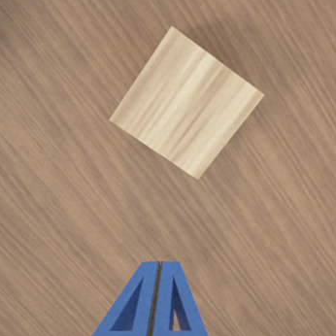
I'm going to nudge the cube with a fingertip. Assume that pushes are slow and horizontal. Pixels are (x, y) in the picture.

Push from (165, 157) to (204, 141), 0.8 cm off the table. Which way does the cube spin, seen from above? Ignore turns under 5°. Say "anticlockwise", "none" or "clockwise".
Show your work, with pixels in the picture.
In the picture, it goes mostly right.
The center of mass is at (186, 98). Projected to the push's height, it's at (186, 93).
The push's line passes below the center of mass.
Pushing right, below the center of mass, turns it counterclockwise.
Answer: anticlockwise
